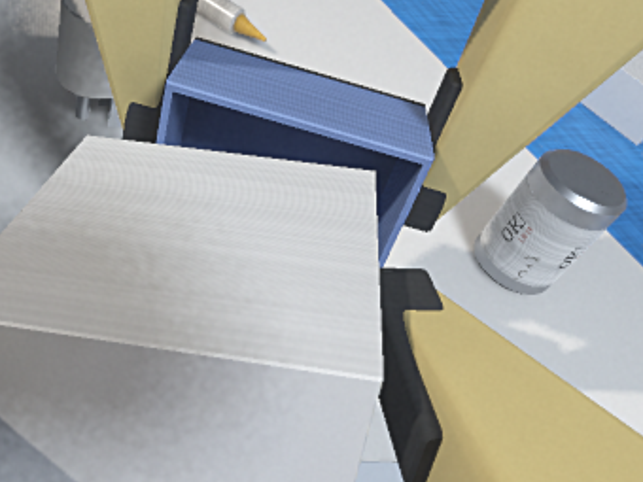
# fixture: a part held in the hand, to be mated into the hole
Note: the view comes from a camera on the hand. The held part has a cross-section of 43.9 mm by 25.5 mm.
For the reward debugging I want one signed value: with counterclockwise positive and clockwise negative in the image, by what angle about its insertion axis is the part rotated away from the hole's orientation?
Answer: 10°

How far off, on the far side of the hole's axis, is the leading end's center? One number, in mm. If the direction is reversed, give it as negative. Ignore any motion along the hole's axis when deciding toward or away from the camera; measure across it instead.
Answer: -1.7

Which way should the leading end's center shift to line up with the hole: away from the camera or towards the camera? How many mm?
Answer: away, 1.7 mm

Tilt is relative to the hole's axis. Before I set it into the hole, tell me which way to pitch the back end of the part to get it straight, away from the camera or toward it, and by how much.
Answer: Away from the camera by 2°

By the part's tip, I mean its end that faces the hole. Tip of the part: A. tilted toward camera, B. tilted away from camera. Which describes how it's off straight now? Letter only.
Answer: B

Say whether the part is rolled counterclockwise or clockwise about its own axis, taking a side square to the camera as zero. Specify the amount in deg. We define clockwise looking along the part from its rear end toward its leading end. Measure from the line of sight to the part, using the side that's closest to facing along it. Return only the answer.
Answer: counterclockwise, 13 degrees
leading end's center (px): [224, 226]
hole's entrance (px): [278, 193]
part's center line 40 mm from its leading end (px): [166, 396]
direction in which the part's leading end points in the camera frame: [0.15, -0.58, 0.80]
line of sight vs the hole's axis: 29 degrees
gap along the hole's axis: 18.1 mm
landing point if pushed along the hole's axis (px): [241, 174]
